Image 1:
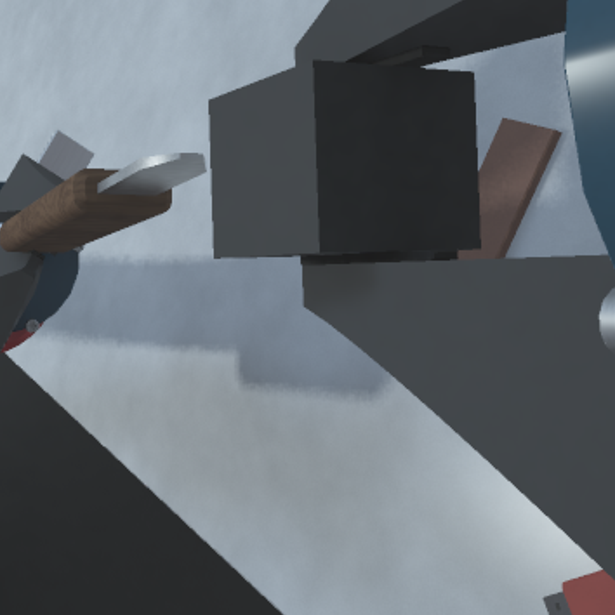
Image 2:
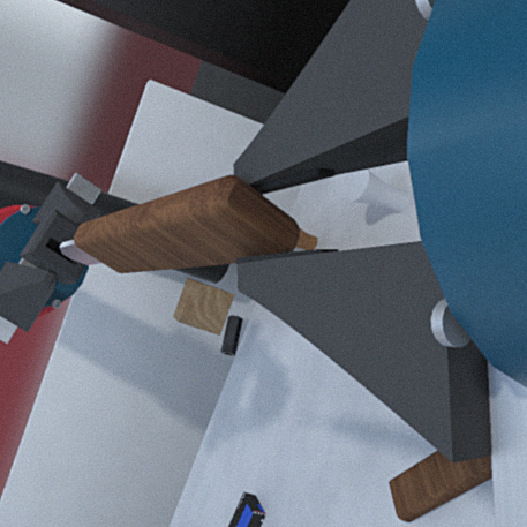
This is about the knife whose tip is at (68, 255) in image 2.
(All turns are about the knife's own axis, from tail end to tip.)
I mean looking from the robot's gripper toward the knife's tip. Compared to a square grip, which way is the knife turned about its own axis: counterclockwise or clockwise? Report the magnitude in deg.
clockwise, 30.9°

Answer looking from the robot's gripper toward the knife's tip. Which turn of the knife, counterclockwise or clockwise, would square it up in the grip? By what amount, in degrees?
counterclockwise, 30.9°

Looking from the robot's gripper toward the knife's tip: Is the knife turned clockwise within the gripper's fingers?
yes
